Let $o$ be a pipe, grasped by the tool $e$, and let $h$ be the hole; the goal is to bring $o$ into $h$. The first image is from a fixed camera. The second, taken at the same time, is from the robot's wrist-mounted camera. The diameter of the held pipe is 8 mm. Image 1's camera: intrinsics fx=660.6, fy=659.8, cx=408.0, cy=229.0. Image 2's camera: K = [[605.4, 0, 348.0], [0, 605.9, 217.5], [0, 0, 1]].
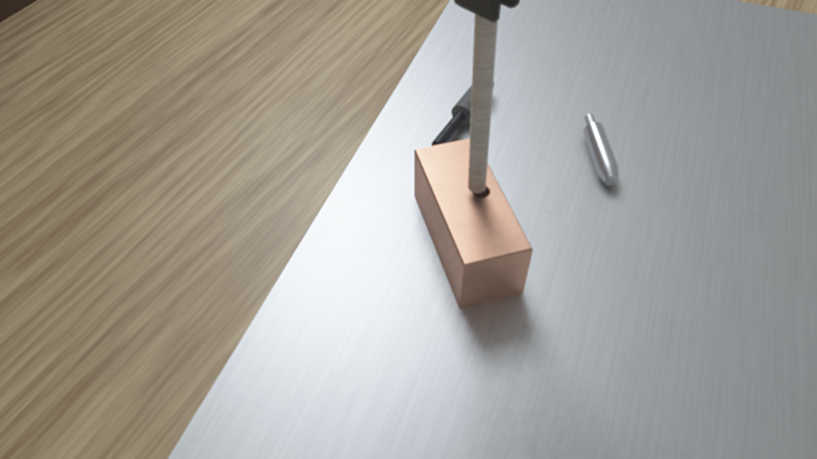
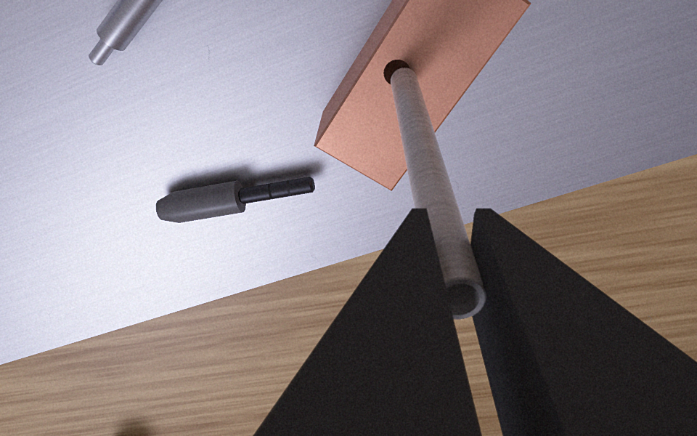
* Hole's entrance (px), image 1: (481, 191)
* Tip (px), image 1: (476, 186)
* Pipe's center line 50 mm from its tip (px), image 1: (481, 100)
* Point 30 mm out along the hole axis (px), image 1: (487, 141)
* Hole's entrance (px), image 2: (397, 73)
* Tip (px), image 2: (403, 80)
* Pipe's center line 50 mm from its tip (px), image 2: (421, 149)
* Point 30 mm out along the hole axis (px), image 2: (398, 107)
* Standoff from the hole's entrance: 4 mm
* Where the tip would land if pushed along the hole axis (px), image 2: (403, 77)
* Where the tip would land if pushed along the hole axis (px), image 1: (476, 192)
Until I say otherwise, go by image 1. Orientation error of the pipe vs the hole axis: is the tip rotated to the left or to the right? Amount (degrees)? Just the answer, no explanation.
Right, 2 degrees
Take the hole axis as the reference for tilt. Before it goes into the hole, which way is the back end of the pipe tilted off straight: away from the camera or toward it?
The back end is tilted 3° toward the camera.
